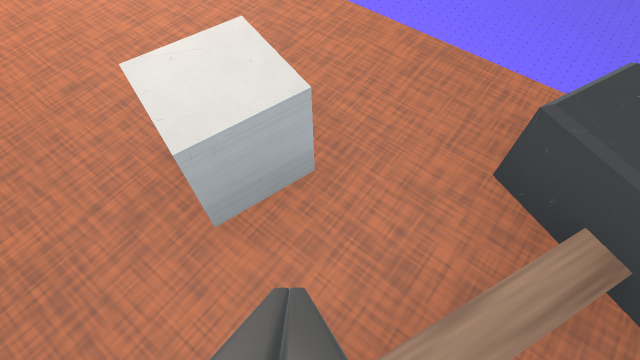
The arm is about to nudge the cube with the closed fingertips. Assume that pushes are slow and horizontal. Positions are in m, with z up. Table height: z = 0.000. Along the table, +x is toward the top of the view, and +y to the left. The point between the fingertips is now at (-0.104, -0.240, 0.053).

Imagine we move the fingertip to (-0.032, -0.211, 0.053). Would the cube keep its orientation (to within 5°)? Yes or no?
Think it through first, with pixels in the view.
The push goes from (289, 295) to (226, 113).
In the view, it goes mostly up.
The center of mass is at (228, 123). Projected to the push's height, it's at (215, 86).
The push's line passes through the center of mass.
Pushing up, through the center of mass, slides it with almost no turn.
Answer: Yes

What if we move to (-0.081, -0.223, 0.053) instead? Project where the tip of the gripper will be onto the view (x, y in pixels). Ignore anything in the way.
(241, 222)
